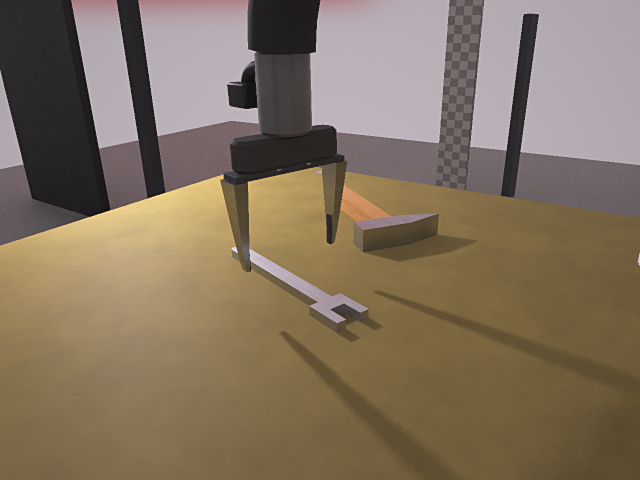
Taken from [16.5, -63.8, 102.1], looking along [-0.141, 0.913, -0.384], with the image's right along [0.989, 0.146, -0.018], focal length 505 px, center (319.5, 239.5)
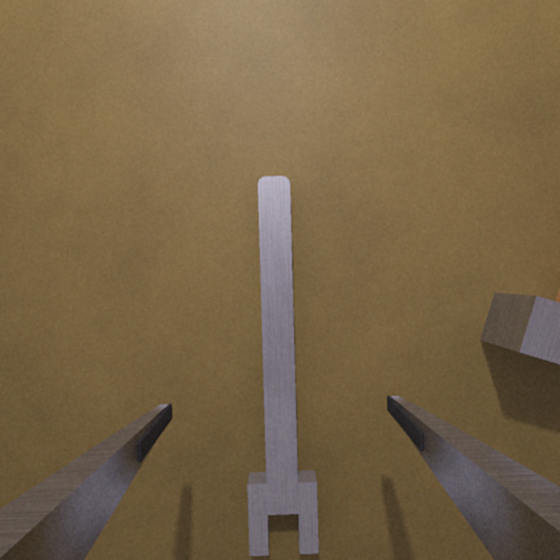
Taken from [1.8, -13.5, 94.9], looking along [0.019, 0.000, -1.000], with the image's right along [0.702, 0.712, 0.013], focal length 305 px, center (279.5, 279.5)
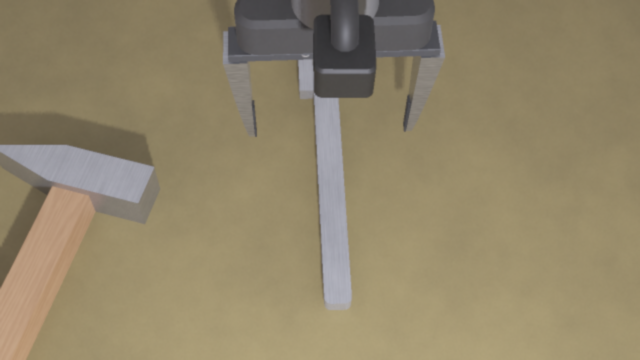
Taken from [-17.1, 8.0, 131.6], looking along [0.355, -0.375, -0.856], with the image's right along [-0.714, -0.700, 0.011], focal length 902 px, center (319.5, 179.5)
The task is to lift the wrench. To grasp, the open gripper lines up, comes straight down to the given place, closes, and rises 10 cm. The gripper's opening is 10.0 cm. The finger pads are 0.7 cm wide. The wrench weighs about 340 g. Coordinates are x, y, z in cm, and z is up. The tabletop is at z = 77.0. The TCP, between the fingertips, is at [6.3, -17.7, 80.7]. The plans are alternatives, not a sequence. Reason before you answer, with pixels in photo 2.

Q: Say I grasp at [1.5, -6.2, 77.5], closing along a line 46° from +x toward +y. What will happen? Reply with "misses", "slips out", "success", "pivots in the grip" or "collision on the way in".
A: Open fingertips: [275, 182] and [450, 180]
Their height above the table: 0.5 cm
Way in: a finger hits the wrench at [273, 176].
Answer: collision on the way in

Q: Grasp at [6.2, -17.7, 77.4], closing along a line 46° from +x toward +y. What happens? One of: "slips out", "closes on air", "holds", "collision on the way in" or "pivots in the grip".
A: Open fingertips: [190, 381] and [364, 378]
Their height above the table: 0.4 cm
Way in: clear.
The fingers overlap it by 0.6 cm from their tips.
Width at the pads: 1.6 cm
Once gripped, the pads press on it head-on.
Weight: about 340 g
Center of mass: [279, 381], 0.1 cm horizontally from the middle of where it's gripped
The pads can hold that.
Answer: holds
